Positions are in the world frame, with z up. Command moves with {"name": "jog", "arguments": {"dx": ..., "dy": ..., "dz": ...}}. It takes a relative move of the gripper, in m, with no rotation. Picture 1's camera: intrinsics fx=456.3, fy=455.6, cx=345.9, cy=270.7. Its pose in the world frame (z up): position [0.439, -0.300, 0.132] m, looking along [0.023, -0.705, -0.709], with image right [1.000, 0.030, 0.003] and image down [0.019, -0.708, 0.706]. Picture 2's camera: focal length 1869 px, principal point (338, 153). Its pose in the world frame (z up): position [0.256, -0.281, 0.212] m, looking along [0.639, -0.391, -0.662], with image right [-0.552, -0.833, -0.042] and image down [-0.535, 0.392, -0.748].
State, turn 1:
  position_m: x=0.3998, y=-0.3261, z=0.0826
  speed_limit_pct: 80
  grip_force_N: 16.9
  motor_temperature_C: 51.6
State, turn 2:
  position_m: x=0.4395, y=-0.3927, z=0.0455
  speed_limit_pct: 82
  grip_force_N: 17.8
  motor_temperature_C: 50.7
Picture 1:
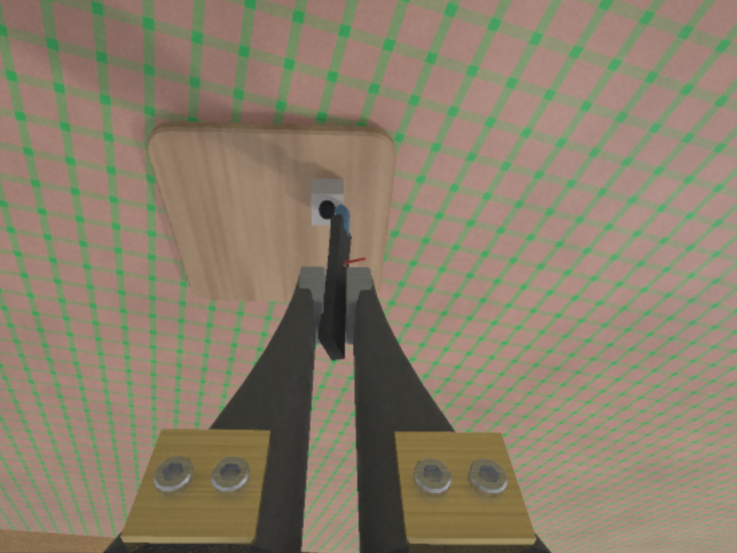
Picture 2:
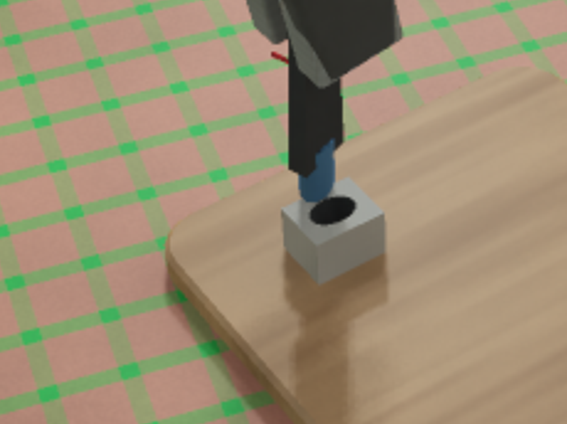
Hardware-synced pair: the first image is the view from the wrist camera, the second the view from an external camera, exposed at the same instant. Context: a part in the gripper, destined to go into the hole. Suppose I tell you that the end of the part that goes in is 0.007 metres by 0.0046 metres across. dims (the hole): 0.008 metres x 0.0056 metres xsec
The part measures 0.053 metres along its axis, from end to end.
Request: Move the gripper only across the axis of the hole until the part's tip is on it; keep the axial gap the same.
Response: {"name": "jog", "arguments": {"dx": -0.0050, "dy": 0.0004, "dz": 0.0000}}
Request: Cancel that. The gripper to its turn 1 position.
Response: {"name": "jog", "arguments": {"dx": -0.0397, "dy": 0.0666, "dz": 0.0371}}
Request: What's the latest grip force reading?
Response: 17.8 N
